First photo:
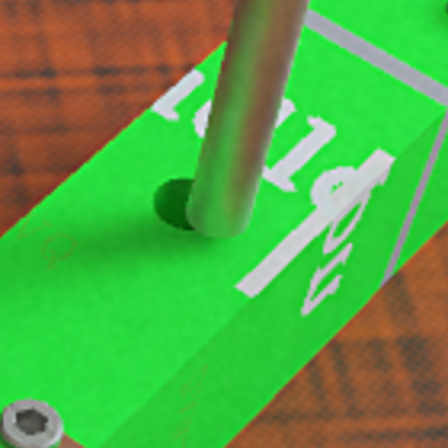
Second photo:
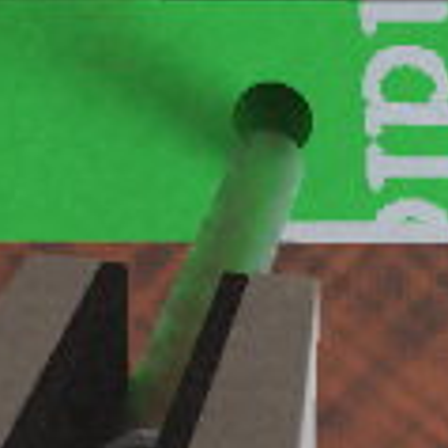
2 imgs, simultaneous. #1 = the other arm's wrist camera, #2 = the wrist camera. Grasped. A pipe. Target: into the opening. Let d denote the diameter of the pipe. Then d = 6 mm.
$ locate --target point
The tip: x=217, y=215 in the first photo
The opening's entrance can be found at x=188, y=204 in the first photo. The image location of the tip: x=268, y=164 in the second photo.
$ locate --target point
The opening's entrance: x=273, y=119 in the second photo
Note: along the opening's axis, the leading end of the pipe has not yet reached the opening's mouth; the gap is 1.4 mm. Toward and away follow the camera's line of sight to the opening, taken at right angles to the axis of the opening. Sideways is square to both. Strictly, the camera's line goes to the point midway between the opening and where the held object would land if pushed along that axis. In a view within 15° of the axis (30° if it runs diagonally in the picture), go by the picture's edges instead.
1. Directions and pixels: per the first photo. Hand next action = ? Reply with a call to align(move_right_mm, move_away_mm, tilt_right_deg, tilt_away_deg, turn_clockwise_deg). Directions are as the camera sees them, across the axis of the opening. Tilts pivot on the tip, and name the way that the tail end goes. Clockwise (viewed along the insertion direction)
align(-3.0, 1.9, 1, 0, 0)
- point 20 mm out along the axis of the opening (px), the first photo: x=228, y=47
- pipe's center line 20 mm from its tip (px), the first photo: x=258, y=55
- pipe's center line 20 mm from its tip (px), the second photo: x=231, y=256
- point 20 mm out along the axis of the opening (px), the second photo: x=236, y=209
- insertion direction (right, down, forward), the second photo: [-0.03, -0.46, 0.89]
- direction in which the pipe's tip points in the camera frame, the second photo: [-0.03, -0.45, 0.89]
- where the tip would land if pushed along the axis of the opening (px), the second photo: x=270, y=158
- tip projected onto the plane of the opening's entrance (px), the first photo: x=215, y=225
